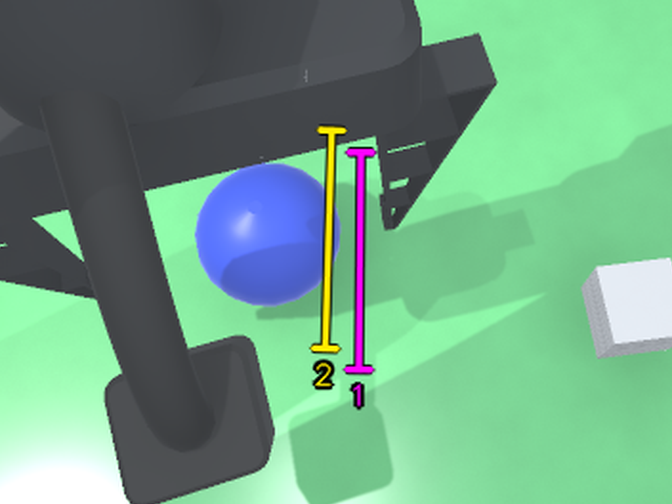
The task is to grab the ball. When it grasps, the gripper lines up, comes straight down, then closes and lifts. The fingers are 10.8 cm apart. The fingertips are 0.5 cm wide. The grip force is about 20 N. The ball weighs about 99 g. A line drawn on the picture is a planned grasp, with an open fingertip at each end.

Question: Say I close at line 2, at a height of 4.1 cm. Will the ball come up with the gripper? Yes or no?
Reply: No
